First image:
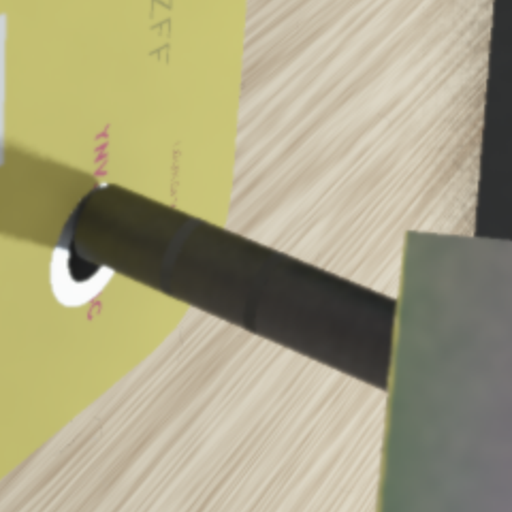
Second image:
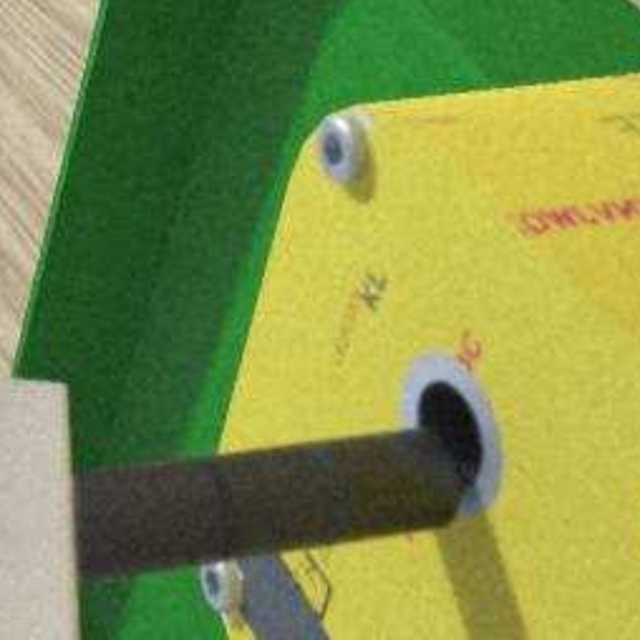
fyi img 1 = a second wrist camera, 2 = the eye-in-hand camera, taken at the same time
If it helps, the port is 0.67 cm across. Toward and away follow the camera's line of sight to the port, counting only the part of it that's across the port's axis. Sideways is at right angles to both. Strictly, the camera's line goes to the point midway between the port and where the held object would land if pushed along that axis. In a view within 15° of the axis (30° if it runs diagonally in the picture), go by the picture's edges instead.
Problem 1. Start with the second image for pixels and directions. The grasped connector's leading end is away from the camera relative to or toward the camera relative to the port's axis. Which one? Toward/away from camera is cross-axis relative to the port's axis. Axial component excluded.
Away
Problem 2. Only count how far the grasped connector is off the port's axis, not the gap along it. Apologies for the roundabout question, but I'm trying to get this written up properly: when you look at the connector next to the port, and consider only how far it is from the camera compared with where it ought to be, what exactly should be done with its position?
Move it closer to the camera
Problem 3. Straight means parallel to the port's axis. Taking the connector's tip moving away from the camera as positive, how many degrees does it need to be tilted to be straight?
-2°
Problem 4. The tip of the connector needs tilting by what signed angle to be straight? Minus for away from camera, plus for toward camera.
+2°
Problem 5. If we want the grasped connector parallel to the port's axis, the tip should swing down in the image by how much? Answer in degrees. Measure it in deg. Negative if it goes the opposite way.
-2
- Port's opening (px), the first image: (92, 243)
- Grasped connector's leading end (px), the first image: (90, 216)
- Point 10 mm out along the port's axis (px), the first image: (194, 284)
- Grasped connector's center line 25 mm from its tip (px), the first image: (365, 334)
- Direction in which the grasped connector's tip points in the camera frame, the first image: [-0.88, -0.27, 0.40]
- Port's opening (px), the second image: (449, 433)
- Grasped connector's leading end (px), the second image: (440, 476)
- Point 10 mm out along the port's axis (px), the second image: (310, 458)
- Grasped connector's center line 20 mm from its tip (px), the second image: (159, 516)
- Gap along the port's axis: 0.2 mm
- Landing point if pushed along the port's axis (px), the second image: (444, 475)
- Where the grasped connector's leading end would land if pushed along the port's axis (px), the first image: (87, 215)
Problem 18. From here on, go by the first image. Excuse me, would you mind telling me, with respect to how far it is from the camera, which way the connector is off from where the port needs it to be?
Too near the camera
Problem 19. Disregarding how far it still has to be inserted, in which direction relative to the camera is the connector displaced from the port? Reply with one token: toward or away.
toward
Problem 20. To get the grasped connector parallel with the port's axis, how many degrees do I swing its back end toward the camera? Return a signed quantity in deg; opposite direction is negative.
2
